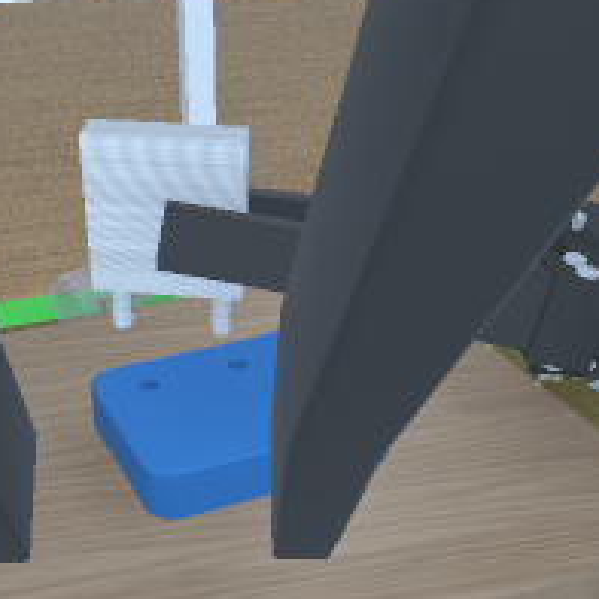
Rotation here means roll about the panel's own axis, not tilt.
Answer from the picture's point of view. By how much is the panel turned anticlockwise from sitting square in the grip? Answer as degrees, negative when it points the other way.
-13.3
